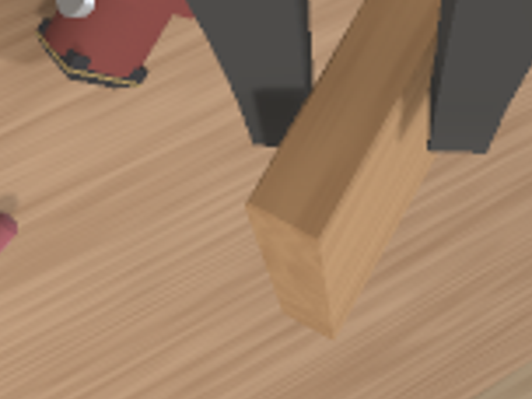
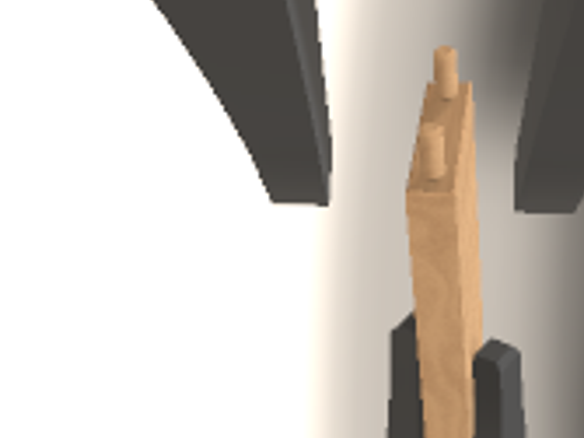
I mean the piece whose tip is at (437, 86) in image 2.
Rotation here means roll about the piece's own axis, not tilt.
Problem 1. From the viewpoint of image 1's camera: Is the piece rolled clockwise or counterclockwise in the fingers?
clockwise
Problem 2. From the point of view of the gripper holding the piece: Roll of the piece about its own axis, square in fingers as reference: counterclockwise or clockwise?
clockwise
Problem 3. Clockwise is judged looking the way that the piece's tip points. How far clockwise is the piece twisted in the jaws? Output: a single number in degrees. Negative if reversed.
26
